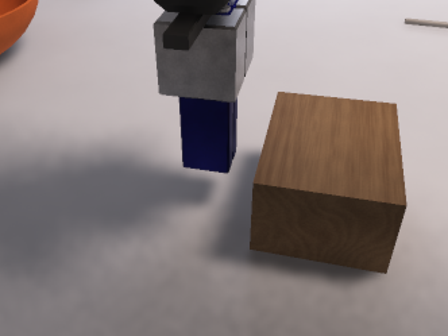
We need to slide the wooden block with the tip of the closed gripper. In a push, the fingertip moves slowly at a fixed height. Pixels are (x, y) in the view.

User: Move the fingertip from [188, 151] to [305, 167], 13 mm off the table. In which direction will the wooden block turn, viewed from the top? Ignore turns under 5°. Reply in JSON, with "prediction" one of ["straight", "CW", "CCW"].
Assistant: {"prediction": "CW"}
